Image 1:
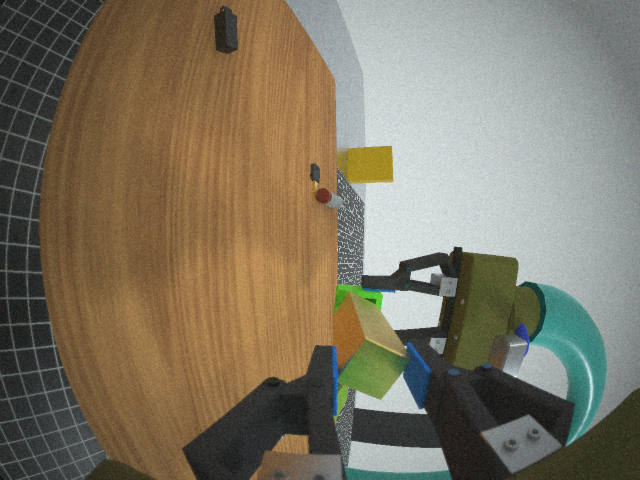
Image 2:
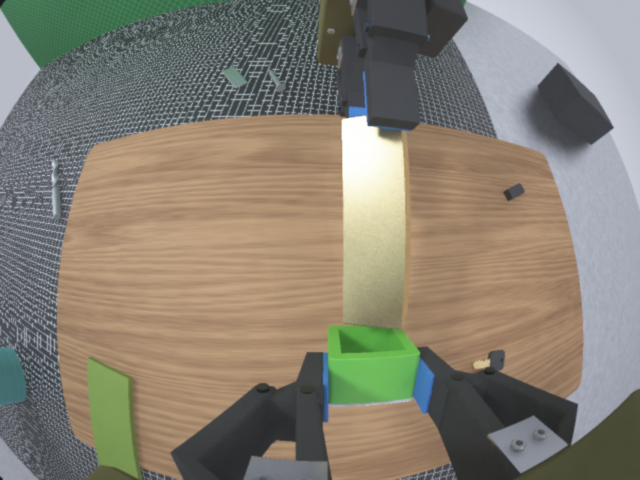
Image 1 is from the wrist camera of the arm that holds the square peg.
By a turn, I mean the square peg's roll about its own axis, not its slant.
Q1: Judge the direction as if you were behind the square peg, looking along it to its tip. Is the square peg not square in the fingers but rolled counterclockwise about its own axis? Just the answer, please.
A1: no
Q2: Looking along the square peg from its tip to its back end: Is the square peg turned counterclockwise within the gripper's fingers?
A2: yes
